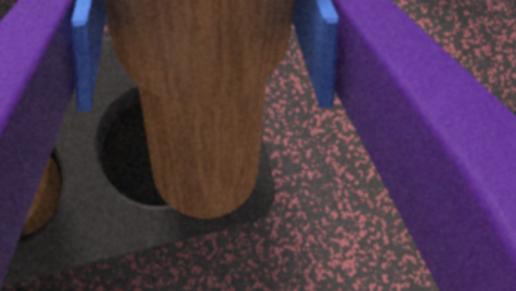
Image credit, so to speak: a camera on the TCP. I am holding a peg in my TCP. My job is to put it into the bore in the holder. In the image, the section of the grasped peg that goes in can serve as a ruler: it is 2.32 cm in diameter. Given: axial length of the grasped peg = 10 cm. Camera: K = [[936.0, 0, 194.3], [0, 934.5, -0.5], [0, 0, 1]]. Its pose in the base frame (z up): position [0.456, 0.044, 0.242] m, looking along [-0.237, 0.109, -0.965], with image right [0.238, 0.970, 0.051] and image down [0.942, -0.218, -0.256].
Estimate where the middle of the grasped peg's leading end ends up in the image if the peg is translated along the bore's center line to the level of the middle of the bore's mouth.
(204, 171)

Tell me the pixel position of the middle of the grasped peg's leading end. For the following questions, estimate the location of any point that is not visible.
(205, 169)

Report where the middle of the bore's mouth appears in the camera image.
(157, 145)

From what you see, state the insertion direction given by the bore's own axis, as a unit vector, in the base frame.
[0.00, 0.00, -1.00]

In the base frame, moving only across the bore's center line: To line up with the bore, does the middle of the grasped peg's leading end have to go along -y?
yes

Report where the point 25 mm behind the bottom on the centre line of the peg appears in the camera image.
(203, 123)

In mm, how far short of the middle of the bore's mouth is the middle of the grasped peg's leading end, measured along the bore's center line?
Can't tell exactly from nearly end-on: roughly 0 to 23 mm. A side view would help.

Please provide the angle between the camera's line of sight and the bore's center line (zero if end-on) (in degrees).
6

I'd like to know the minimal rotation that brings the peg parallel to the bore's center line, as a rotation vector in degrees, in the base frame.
[0, 17, 0]

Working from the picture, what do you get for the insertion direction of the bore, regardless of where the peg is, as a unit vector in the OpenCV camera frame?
[-0.05, 0.26, 0.97]

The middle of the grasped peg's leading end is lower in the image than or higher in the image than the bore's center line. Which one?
lower

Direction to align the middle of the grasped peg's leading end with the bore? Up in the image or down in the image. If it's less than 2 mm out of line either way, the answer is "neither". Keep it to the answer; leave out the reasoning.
up

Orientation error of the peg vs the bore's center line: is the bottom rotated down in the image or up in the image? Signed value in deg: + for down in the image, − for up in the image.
17

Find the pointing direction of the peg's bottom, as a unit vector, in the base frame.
[0.29, 0.00, -0.96]
